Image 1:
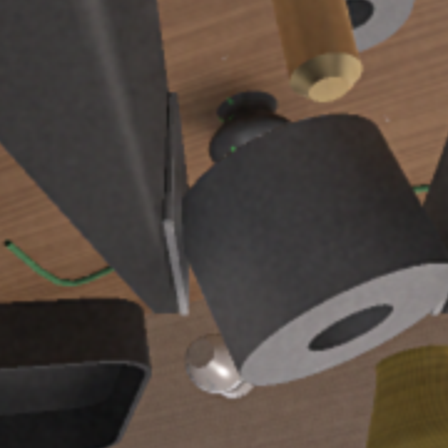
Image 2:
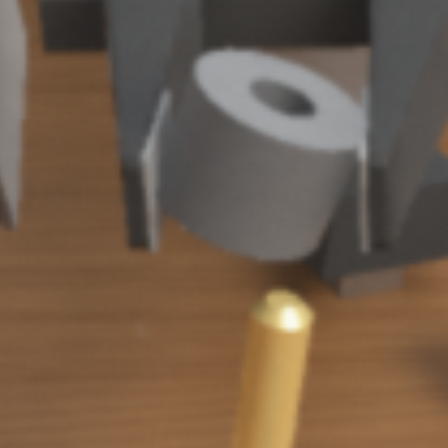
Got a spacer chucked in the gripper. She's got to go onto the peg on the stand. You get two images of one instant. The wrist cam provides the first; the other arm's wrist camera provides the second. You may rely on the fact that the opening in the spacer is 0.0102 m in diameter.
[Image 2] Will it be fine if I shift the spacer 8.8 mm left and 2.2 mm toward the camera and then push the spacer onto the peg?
Not yet. That move goes the wrong way. Tilt the spacer's back end 14° left, pivoting on its leading end. Shift the spacer 8.8 mm right and 2.2 mm toward the camera. Then guide it straight on.
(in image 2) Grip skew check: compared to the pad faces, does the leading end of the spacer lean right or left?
Left
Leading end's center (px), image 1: [278, 185]
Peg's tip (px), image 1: [329, 89]
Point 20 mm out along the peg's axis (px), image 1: [363, 234]
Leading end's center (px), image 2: [235, 207]
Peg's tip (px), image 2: [283, 300]
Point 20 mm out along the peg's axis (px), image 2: [301, 182]
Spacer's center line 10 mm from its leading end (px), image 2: [260, 151]
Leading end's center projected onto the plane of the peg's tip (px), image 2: [225, 285]
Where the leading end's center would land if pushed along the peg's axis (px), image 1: [258, 89]
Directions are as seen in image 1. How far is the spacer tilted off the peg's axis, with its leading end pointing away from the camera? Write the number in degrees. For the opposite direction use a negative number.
-3
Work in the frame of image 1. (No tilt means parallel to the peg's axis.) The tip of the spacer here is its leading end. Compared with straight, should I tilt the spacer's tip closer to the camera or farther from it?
Farther from the camera.
